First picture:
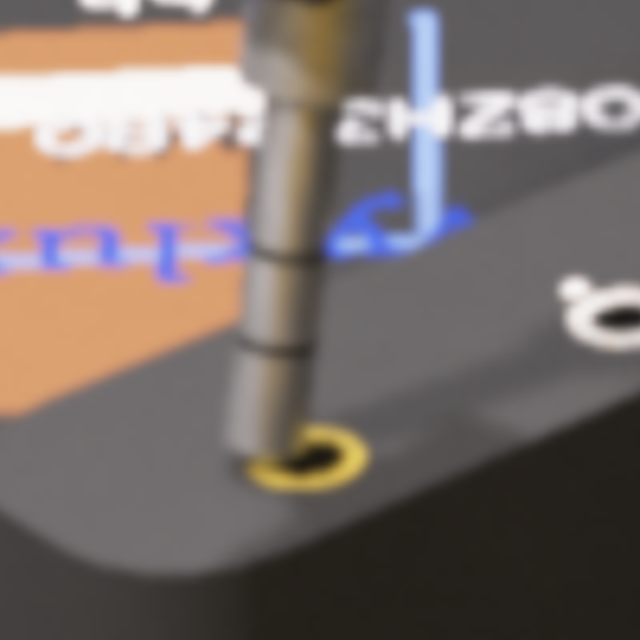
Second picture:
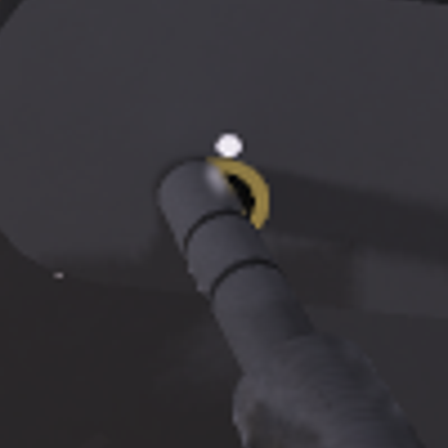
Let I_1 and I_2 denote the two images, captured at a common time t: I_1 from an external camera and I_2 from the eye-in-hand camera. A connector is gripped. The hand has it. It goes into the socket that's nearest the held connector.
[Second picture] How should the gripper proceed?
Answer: Tilt the connector's tail end 14° left, pivoting on its tip. Move the connector 2.3 mm right and 2.3 mm to the far side. Then slide it straight in.
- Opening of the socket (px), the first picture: [305, 458]
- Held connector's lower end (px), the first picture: [263, 455]
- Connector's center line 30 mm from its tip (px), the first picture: [307, 85]
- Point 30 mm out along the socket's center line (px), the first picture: [284, 111]
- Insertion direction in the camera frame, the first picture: [0.01, 0.92, 0.40]
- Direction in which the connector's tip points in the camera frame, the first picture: [-0.13, 0.97, 0.22]
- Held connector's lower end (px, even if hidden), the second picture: [190, 187]
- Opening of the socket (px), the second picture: [217, 203]
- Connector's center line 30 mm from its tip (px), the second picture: [303, 394]
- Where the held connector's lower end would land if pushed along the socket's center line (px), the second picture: [190, 183]
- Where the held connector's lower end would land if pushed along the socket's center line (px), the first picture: [263, 462]
